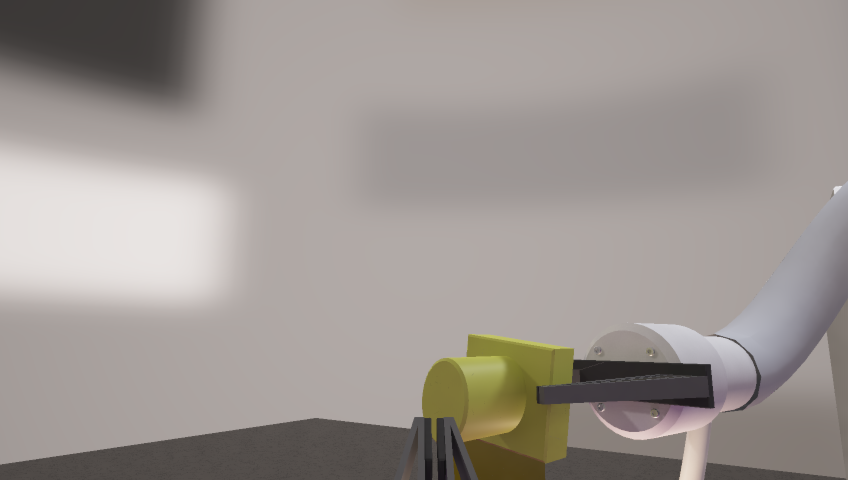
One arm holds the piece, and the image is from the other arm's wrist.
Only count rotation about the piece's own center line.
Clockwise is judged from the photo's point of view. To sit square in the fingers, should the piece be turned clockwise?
No
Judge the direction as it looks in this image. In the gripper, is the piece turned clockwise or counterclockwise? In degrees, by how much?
8° clockwise
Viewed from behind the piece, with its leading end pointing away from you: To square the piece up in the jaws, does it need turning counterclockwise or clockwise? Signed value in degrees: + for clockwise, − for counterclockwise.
8
